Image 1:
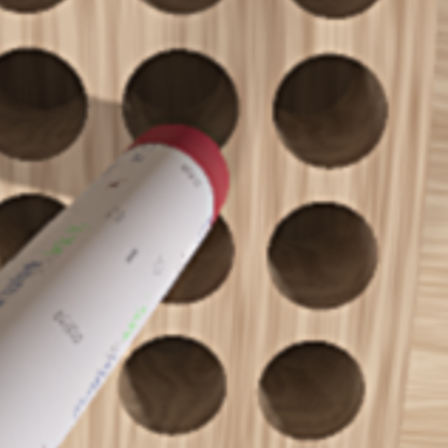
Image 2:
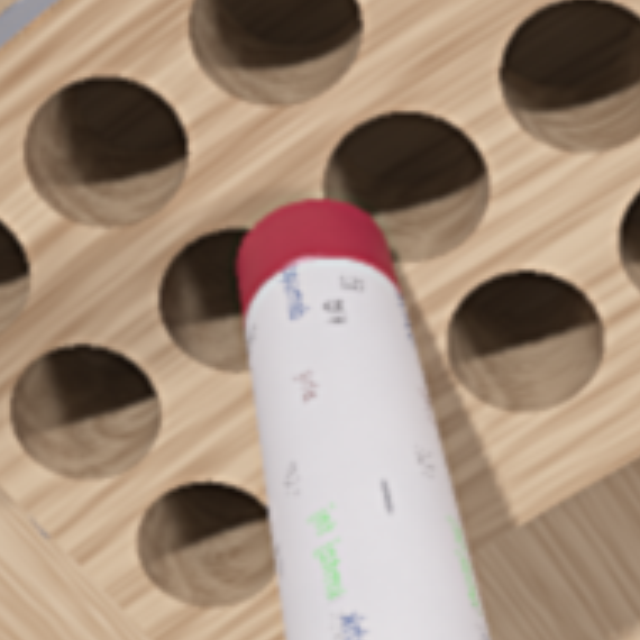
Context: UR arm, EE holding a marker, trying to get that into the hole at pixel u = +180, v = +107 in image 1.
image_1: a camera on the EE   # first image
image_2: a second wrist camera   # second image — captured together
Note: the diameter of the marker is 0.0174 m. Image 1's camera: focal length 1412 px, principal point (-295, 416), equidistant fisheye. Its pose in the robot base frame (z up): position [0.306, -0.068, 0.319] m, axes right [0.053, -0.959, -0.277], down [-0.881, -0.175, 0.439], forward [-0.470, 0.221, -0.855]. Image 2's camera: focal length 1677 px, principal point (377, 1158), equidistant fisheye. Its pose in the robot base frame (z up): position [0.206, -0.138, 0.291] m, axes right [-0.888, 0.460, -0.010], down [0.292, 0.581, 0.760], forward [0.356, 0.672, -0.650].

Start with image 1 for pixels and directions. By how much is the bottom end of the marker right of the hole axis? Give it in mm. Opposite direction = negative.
-1.9
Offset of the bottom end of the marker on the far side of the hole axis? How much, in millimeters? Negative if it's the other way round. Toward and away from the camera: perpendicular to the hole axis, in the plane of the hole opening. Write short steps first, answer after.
Image 1: leading end at (177, 176), hole at (180, 107)
Image 2: leading end at (313, 258), hole at (238, 301)
Let g be the gap along the axis, d the offset away from image 1's camera, and s the offset to the right in image 1
s ≈ -1.9 mm
In image 1 it looks 10.7 mm out along the axis: 0.24 g + 0.97 d + 0.02 s = 10.7
In image 2 it looks -6.8 mm out along the axis: 0.35 g - 0.8 d - 0.48 s = -6.8
Solving: g = 2.1 mm, d = 10.6 mm
=> 10.6
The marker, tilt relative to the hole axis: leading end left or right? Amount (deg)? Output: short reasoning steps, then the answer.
Leading end at (177, 176)
50 mm back along its center line: (93, 276)
If it were straight, that would be at (189, 289)
The difference has a component of 94.4 px left
At about 7.81 px/mm, that's 94.4 / 7.81 = 12.1 mm
Its rear end leans asin(12.1 / 50) = 14° that way, so its leading end points right
=> right, 14°
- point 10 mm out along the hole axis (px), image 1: (183, 122)
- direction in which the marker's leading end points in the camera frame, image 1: [0.51, -0.40, 0.76]
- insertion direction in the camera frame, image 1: [0.28, -0.44, 0.85]
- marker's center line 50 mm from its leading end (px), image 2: (365, 526)
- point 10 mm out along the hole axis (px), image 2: (231, 331)
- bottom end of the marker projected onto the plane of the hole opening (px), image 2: (313, 253)
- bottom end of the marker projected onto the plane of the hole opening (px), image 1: (177, 172)
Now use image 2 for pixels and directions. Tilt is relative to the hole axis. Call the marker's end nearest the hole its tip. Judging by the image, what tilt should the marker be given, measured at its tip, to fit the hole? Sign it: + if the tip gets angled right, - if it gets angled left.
10°
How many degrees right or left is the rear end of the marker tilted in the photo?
10° right.
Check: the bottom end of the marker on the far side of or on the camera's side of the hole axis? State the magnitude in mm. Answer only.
camera's side, 7.7 mm
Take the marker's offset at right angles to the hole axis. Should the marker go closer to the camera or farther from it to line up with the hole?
Farther
